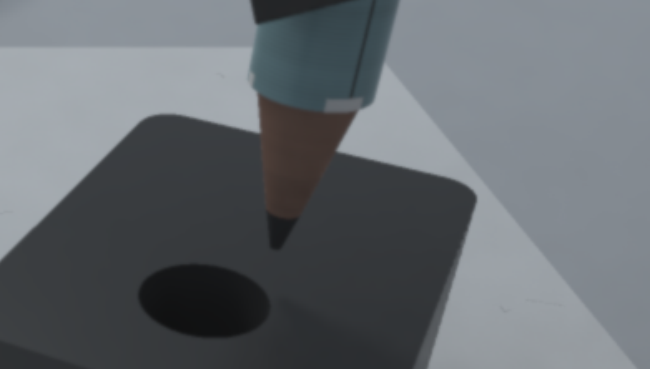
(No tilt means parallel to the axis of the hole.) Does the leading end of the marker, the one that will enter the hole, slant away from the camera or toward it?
toward
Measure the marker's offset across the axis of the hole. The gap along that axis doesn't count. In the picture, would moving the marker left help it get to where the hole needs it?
Yes
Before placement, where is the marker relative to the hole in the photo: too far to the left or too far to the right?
It's too far to the right.
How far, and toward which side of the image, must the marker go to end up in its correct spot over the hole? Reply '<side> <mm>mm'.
left 9.3mm
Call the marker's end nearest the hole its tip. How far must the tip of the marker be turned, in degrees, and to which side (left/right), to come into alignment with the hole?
2 degrees, right
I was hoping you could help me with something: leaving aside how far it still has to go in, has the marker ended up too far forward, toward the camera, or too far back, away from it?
back
